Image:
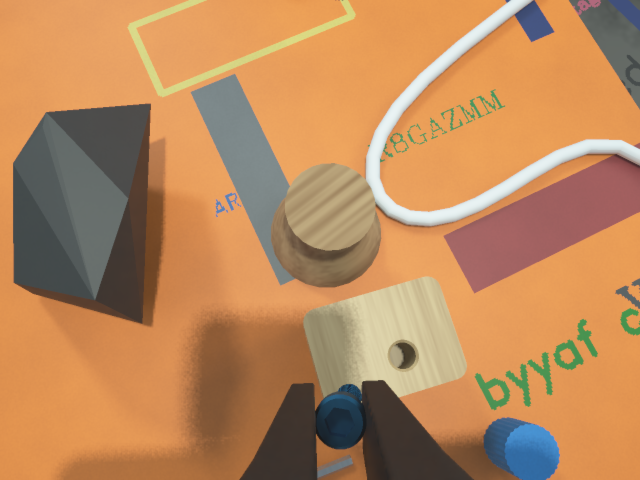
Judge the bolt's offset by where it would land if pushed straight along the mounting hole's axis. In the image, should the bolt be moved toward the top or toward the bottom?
Top
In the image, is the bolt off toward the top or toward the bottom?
Bottom
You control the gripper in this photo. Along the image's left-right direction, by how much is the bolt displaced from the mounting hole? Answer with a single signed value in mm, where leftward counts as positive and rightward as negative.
+18.0 mm
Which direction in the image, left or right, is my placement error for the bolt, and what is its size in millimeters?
Left, 18.0 mm
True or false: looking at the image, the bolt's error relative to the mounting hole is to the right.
False
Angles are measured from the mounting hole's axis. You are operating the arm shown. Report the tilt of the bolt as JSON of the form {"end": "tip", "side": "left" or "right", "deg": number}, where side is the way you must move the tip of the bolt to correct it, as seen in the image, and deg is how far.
{"end": "tip", "side": "left", "deg": 7.6}
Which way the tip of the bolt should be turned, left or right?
It should be turned to the left.
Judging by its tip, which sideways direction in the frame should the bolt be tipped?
Left
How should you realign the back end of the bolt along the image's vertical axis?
Tilt it up
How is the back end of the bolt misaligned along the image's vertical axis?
Tilted down
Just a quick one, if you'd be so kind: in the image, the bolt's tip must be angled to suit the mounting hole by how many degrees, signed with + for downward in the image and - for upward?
+4.2°
